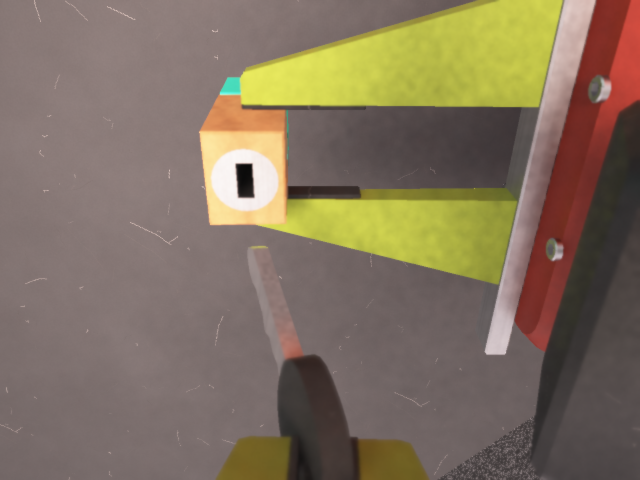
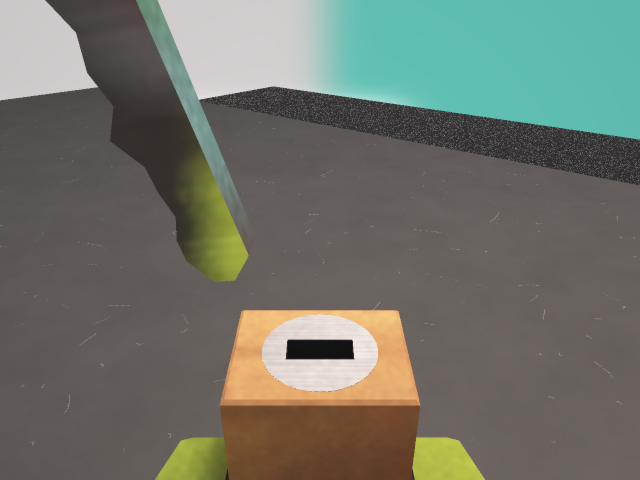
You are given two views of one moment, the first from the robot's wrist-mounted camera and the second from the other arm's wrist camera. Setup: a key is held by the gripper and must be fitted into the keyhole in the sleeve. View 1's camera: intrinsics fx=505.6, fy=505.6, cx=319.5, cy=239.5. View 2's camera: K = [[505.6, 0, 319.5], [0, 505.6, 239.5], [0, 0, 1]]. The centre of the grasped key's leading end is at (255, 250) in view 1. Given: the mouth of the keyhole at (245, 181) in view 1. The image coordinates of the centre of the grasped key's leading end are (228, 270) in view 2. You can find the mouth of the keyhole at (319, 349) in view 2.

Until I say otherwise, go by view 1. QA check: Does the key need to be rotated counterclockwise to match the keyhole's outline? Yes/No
Yes
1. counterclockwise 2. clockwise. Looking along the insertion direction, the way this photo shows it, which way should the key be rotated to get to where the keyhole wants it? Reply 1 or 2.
1
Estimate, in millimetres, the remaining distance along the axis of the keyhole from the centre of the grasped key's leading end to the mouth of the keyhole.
11.4 mm
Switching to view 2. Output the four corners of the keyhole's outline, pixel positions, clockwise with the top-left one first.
(287, 339), (352, 339), (354, 360), (285, 360)
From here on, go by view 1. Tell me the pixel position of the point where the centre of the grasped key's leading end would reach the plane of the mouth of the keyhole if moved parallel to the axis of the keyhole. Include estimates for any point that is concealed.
(259, 221)
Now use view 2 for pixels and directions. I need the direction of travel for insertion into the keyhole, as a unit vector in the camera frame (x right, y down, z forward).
[0.00, 0.88, 0.47]
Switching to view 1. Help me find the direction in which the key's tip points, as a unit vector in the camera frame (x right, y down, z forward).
[-0.29, -0.65, 0.70]
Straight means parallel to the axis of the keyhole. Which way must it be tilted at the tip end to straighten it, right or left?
right
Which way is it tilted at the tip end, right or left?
left
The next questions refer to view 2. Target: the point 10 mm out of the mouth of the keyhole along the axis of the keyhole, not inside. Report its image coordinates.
(319, 271)
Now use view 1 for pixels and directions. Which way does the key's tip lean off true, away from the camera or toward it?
Toward
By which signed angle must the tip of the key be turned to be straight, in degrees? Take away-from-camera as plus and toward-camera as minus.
+9°
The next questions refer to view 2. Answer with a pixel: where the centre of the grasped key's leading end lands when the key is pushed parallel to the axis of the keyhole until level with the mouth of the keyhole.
(237, 363)
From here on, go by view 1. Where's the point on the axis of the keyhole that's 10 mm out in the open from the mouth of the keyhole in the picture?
(240, 203)
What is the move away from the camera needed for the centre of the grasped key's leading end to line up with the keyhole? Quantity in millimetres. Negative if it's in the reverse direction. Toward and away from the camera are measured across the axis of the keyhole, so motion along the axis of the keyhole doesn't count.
-8.0
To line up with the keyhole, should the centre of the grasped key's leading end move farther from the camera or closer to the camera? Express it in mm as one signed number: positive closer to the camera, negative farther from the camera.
8.0
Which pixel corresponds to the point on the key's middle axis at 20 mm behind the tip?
(281, 337)
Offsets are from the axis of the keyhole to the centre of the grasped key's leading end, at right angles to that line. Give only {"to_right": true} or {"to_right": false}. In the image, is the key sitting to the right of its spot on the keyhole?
{"to_right": true}
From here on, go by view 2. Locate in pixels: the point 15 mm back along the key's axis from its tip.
(161, 134)
